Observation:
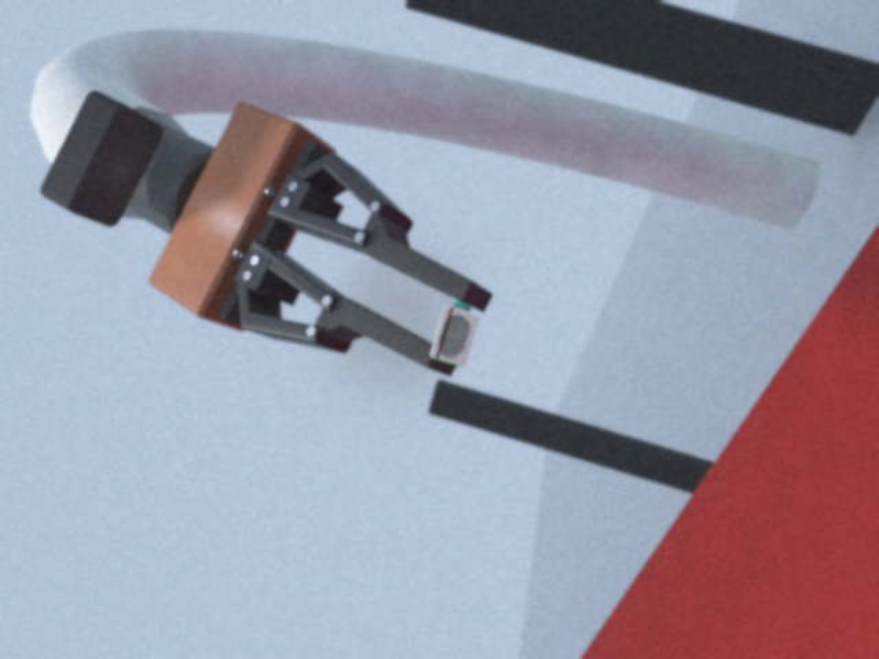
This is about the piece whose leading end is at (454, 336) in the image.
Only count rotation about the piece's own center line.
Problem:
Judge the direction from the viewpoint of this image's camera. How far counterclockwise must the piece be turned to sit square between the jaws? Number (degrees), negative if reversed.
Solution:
-11

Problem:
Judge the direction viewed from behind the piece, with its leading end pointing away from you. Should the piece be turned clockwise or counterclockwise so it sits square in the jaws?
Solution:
counterclockwise

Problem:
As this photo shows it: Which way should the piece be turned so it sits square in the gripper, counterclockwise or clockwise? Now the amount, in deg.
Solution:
clockwise, 11 degrees

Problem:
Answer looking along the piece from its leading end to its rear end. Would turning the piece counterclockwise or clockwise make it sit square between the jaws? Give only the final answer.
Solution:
clockwise
